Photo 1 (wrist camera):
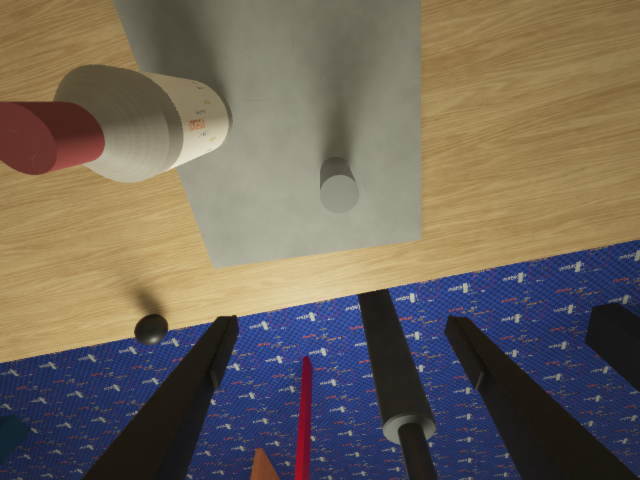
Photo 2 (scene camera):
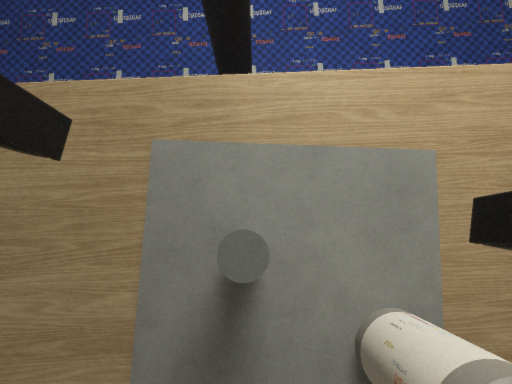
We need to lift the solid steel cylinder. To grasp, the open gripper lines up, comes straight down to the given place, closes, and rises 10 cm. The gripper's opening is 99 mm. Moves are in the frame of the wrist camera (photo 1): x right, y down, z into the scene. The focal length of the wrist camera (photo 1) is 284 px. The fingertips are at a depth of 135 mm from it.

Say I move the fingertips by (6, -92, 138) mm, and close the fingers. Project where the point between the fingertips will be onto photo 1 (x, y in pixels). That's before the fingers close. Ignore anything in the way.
(337, 185)

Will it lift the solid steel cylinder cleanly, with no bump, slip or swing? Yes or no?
Yes
